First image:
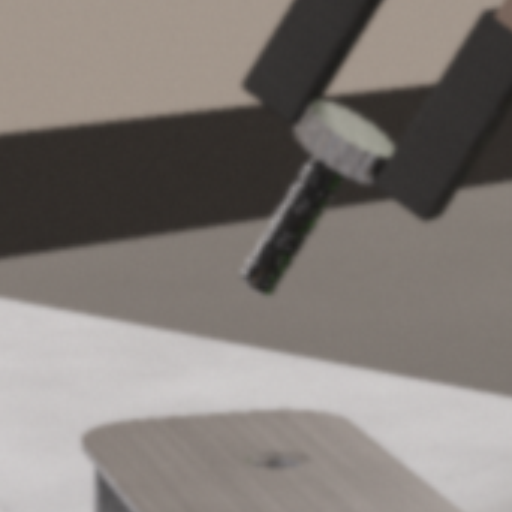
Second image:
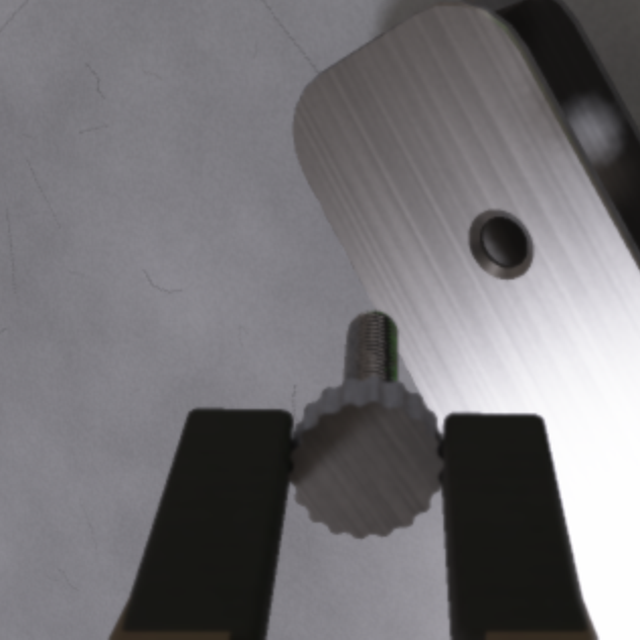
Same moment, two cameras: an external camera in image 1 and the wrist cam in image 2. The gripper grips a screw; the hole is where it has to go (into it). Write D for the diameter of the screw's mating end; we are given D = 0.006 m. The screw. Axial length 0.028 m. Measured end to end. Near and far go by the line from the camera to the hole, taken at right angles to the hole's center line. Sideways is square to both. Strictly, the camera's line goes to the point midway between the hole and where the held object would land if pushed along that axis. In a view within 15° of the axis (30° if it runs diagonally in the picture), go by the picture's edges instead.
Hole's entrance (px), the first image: [278, 459]
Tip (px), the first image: [254, 284]
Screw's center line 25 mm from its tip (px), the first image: [343, 144]
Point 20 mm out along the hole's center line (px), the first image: [277, 325]
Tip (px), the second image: [372, 332]
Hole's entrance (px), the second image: [500, 244]
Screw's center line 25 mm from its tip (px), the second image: [367, 454]
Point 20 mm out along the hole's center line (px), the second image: [421, 303]
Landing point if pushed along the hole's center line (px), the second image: [481, 252]
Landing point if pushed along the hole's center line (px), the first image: [255, 461]
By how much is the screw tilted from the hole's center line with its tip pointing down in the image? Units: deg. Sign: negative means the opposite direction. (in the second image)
-21
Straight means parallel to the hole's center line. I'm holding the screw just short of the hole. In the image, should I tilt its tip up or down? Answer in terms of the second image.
Down
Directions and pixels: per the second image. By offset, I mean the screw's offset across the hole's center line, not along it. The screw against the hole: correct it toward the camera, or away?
toward the camera
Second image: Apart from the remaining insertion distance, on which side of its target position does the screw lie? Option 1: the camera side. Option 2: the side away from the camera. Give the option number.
2
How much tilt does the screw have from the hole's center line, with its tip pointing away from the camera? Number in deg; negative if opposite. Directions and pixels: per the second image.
26
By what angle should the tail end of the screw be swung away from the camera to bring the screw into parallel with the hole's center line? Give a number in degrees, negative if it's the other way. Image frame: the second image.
26
